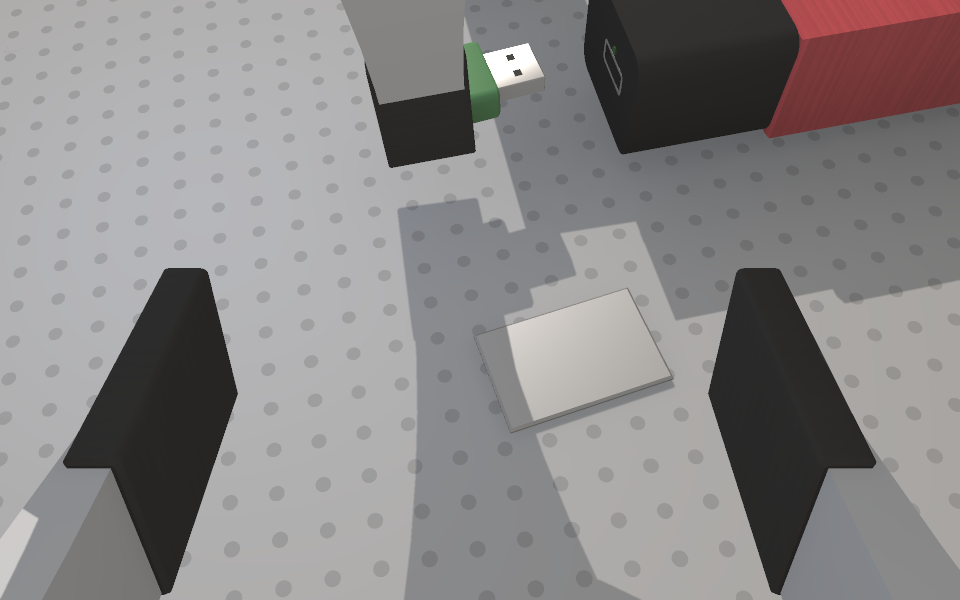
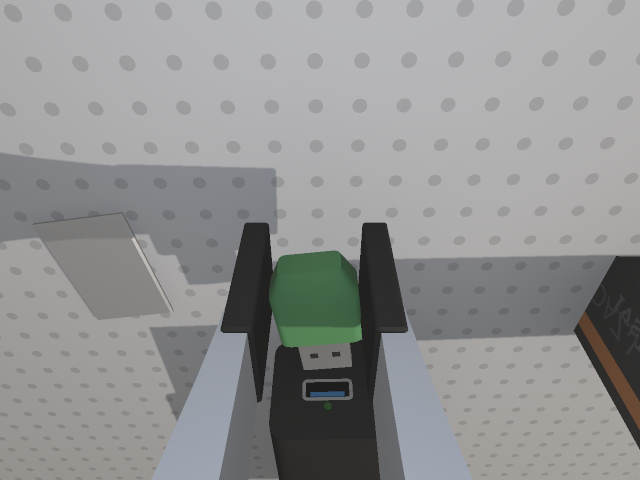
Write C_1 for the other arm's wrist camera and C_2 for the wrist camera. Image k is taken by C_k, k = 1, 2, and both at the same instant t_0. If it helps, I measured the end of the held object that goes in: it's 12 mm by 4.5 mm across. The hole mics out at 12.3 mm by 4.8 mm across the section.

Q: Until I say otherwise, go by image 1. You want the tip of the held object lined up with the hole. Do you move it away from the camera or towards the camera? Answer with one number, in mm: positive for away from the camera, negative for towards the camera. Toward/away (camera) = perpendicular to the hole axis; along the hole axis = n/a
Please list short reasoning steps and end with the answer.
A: Image 1: tip at [536, 66], hole at [612, 66]
Image 2: tip at [327, 361], hole at [327, 389]
Let g be the gap along the axis, d the offset away from image 1's camera, and s the offset downward in image 1
s ≈ -3.1 mm
In image 1 it looks 17.5 mm out along the axis: 0.96 g + 0.28 d = 17.5
In image 2 it looks 0.3 mm across the axis (right is positive): 0.71 d - 0.71 s = 0.3
Solving: g = 19.0 mm, d = -2.7 mm
Answer: +2.7

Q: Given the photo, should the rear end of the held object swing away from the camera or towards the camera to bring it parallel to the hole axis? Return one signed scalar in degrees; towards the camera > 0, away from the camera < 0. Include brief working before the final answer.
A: If it were straight, the held object would be seen about 79° from end-on
It's seen about 75° from end-on
Its rear end leans 79 - 75 = 4° towards the camera, so its tip points away from the camera
Answer: -4

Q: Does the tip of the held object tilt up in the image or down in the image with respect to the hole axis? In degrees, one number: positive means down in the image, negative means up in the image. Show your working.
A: Tip at [536, 66]
10 mm back along its center line: [496, 76]
If it were straight, that would be at [495, 73]
The difference has a component of 3.1 px down in the image
At about 4.4 px/mm, that's 3.1 / 4.4 = 0.7 mm
Its rear end leans asin(0.7 / 10) = 4° that way, so its tip points up in the image
Answer: -4
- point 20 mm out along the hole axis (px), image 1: [532, 80]
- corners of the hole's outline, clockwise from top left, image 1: [606, 41], [621, 77], [618, 92], [604, 56]
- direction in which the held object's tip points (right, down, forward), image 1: [0.95, -0.27, 0.13]
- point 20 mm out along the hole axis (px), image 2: [326, 345]
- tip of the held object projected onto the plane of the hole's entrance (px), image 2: [328, 402]
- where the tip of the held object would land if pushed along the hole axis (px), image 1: [614, 53]

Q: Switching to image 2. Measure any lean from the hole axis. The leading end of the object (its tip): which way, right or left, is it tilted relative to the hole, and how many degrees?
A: Right, 6°

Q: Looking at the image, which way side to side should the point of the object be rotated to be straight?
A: Left
